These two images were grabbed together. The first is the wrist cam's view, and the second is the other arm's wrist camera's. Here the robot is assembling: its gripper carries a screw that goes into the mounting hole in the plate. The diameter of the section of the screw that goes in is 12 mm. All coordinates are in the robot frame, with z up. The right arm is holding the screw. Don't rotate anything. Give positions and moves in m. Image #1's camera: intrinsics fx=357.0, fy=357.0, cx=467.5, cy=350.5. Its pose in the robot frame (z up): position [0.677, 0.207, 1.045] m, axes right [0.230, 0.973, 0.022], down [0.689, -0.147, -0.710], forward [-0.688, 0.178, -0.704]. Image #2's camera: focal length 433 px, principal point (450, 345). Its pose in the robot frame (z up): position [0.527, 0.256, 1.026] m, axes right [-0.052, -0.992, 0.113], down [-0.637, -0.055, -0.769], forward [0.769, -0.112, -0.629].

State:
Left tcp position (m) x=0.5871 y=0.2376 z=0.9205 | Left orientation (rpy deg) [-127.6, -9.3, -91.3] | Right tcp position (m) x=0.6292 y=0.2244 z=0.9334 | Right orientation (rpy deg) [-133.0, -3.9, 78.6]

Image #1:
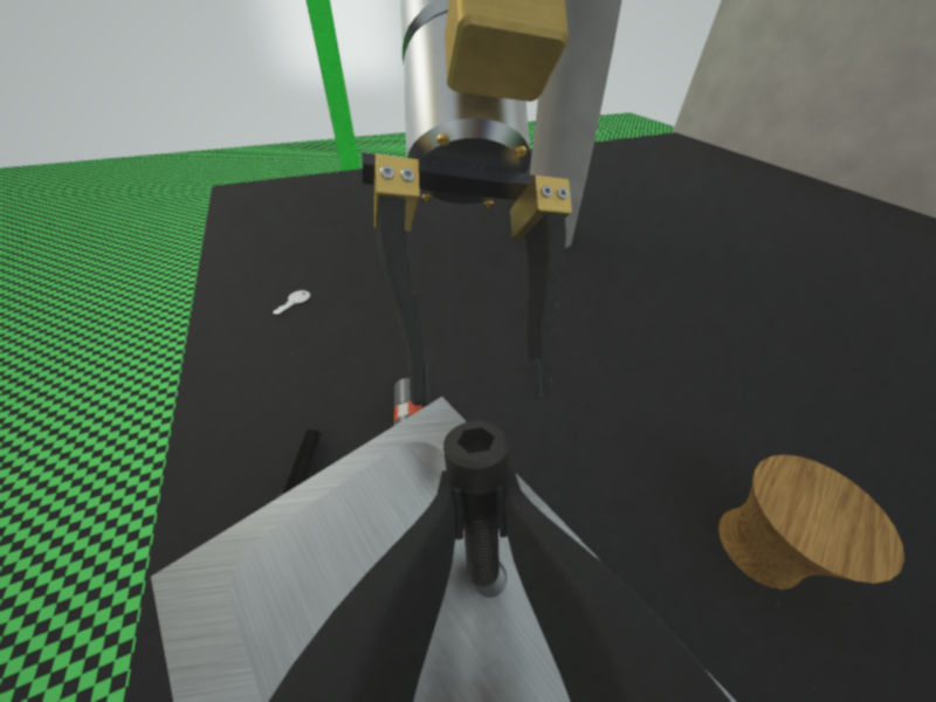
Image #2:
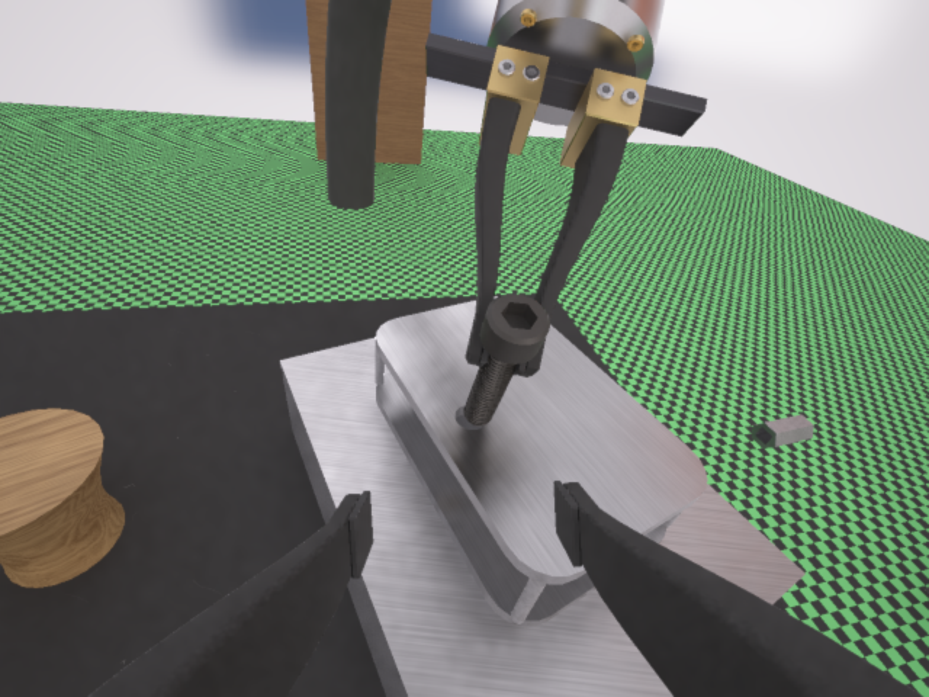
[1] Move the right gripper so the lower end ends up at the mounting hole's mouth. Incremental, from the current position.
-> x=0.0014 y=0.0022 z=-0.0040
